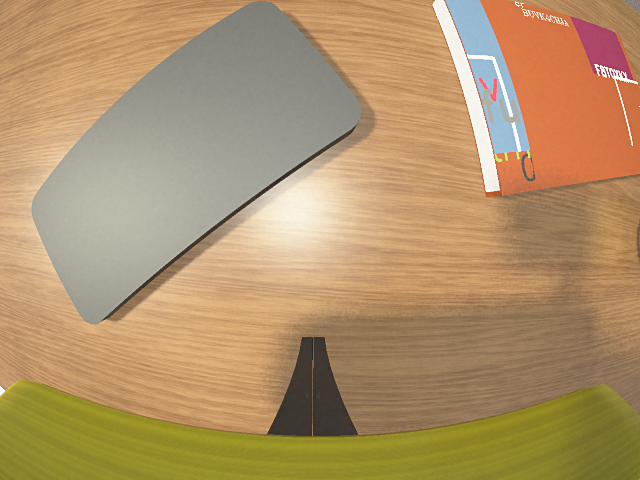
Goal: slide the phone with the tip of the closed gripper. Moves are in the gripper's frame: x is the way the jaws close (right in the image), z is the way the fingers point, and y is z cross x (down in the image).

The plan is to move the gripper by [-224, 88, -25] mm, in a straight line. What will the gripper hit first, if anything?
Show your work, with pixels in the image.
Path of the gripper's tip: [313, 343] to [5, 417]
Height above the table: 4 mm to 14 mm
Nothing is in the way.
Answer: Nothing
